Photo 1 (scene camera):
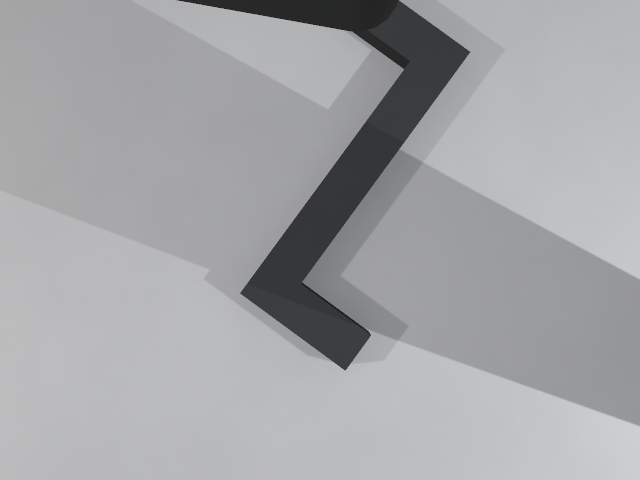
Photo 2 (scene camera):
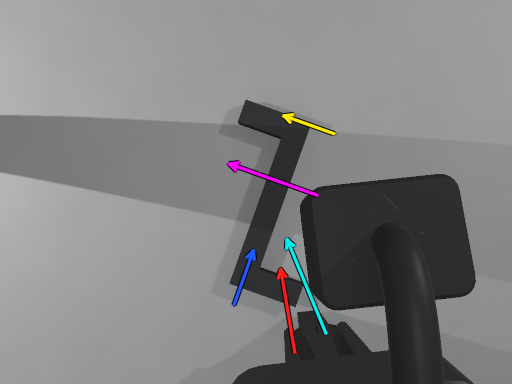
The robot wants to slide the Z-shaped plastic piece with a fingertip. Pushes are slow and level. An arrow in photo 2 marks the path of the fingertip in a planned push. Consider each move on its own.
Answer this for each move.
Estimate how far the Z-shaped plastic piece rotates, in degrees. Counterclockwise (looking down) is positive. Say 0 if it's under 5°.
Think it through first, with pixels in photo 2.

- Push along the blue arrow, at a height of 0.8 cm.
Center of mass: (270, 203)
Path: (234, 304) to (253, 250)
The line of the push goes through the center of mass.
That leaves almost no lever to turn it.
Answer: 0

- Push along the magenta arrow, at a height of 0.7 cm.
Center of mass: (270, 203)
Path: (317, 195) to (229, 163)
Looking along the push, its line passes 2.0 cm right of the center of mass.
Pushing on the right turns it counterclockwise.
Answer: 33

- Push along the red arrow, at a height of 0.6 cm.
Center of mass: (270, 203)
Path: (294, 352) to (280, 269)
Looking along the push, its line passes 0.1 cm left of the center of mass.
That leaves almost no lever to turn it.
Answer: 0
